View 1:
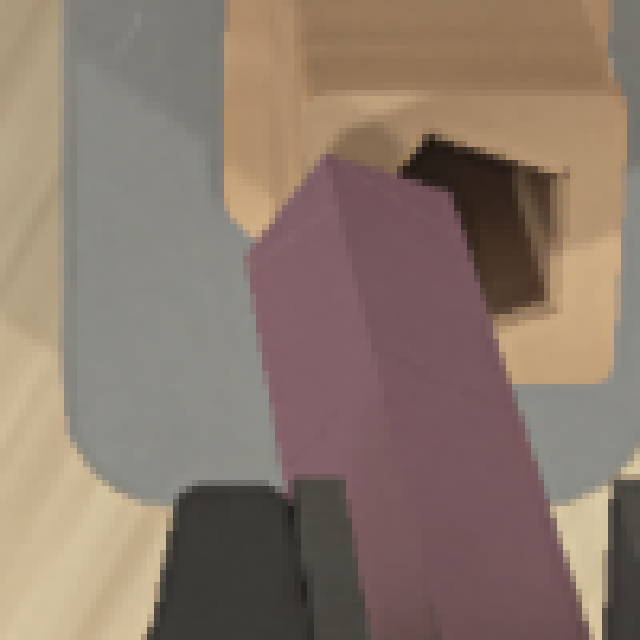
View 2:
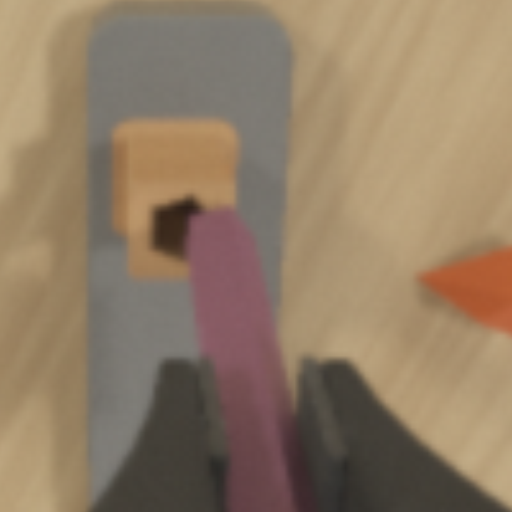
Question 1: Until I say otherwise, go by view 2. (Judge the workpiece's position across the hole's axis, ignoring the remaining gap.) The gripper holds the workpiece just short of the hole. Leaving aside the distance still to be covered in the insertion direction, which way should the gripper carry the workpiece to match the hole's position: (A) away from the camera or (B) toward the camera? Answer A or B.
B

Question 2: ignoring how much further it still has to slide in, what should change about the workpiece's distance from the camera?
make it closer

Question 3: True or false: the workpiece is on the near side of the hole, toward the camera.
False

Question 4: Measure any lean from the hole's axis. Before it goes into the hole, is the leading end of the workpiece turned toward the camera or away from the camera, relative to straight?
toward

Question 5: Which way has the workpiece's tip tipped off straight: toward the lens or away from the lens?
Toward the lens, by 3°.

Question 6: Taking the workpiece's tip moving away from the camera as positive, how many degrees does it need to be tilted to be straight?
3°

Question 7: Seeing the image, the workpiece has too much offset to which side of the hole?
The right

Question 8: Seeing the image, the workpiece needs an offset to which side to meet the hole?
The left
